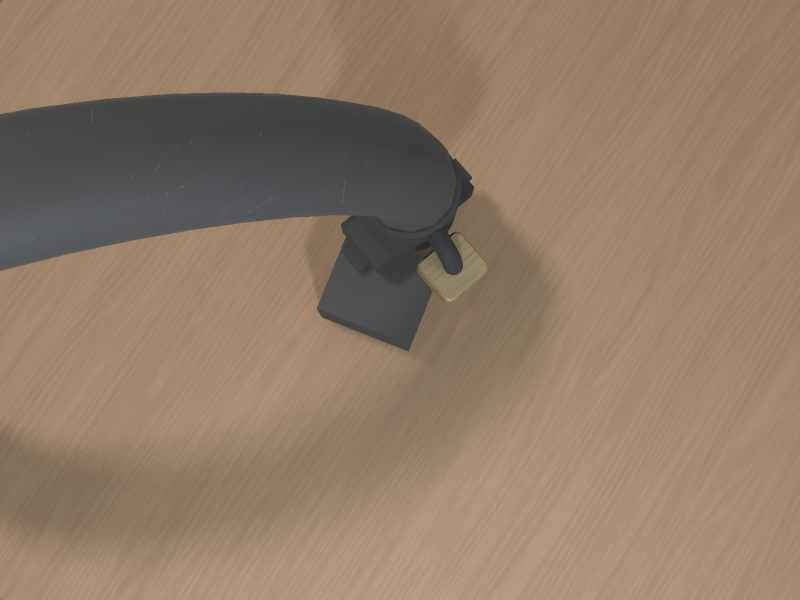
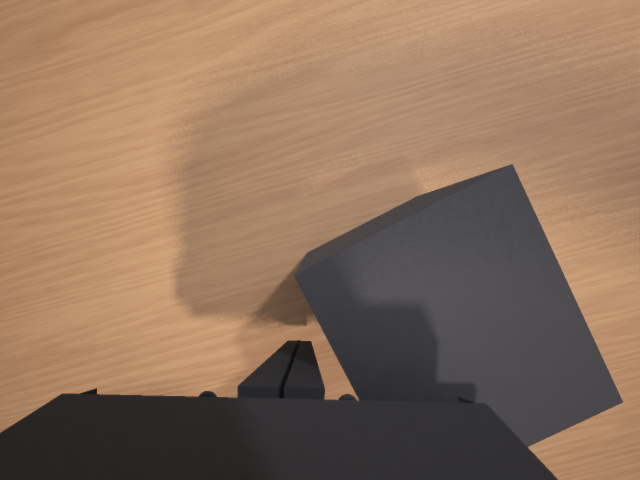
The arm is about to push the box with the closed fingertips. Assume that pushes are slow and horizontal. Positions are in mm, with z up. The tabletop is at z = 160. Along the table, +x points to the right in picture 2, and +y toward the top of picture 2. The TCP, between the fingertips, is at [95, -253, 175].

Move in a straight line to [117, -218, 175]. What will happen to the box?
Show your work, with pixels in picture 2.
The push goes from [299, 344] to [342, 276].
In picture 2, it goes mostly up.
The center of mass is at [415, 303]. Projected to the push's height, it's at [402, 293].
The push's line passes left of the center of mass.
Pushing up, left of the center of mass, turns it clockwise.
Answer: It slides, and turns clockwise by about 30° (seen from above).
